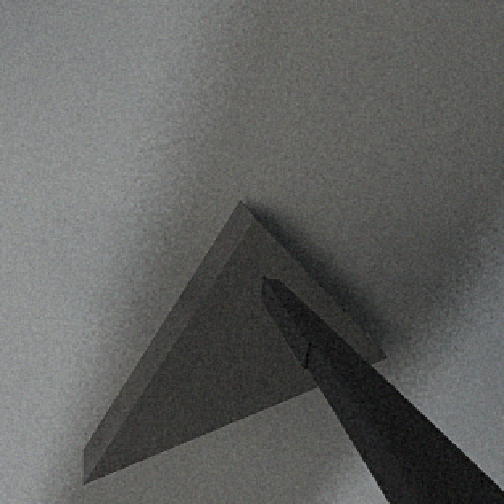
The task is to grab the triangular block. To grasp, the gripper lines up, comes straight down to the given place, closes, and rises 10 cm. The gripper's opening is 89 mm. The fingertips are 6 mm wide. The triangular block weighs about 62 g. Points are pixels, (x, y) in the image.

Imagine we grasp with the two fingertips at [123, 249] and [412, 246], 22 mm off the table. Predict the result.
The fingers miss it, and close on air.
